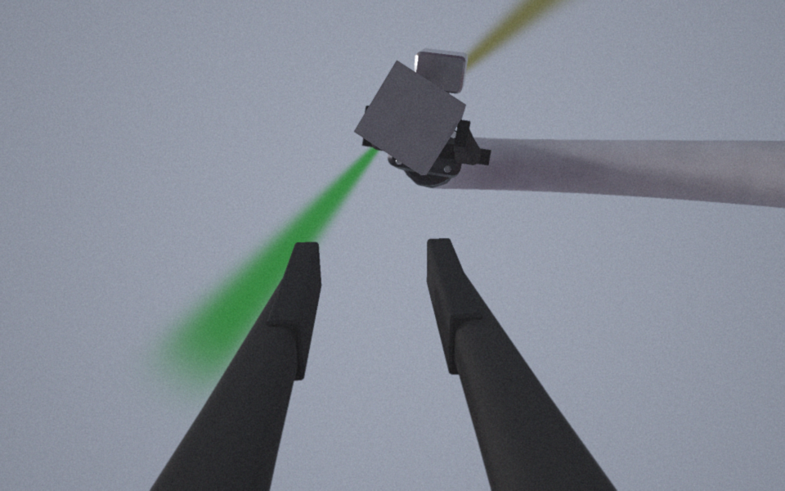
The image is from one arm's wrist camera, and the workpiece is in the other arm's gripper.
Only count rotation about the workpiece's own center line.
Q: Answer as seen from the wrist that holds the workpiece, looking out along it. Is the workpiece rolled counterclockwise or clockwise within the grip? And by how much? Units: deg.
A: Counterclockwise, 23.4 degrees

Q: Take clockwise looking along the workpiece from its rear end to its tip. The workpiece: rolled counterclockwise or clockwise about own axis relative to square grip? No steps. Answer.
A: Counterclockwise

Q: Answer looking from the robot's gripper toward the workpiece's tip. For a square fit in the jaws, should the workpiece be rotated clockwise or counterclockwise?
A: Clockwise
